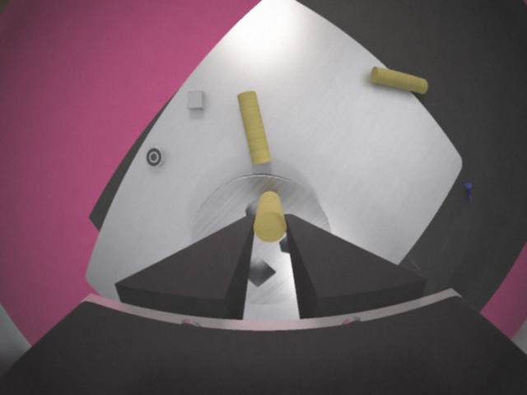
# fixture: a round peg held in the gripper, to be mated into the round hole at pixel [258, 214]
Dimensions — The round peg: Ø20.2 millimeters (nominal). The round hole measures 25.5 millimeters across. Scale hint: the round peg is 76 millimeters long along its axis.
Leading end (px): (269, 201)
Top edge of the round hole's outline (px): (258, 201)
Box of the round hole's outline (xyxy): [245, 201, 270, 226]
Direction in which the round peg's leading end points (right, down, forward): [0.01, -0.15, 0.99]
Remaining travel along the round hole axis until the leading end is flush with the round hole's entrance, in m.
Unclear at this size: probably 0.000 to 0.010 m. A closer look would help.
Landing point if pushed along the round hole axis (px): (269, 200)
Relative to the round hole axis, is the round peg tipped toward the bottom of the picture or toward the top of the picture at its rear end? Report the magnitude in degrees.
0°
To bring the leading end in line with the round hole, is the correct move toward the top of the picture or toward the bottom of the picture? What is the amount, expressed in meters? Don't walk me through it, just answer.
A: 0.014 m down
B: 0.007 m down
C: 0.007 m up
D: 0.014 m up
A
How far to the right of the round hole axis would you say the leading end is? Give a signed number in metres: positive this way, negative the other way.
0.011
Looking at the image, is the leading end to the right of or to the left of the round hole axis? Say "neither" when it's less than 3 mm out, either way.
Right
